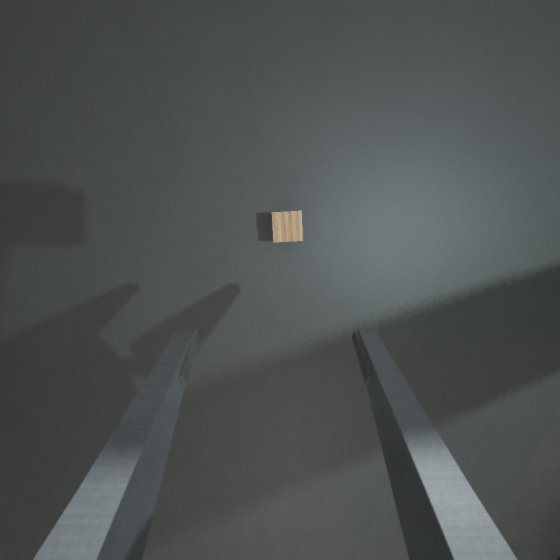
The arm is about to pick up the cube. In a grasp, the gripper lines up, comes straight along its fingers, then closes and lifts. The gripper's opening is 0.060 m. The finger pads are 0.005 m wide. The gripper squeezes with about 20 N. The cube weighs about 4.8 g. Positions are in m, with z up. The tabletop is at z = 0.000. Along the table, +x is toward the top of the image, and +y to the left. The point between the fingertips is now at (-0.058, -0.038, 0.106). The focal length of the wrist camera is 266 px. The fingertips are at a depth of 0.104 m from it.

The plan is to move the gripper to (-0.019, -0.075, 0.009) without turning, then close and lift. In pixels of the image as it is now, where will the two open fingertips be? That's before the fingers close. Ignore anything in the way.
(285, 228) and (369, 228)

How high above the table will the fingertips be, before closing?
0.009 m

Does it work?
No.
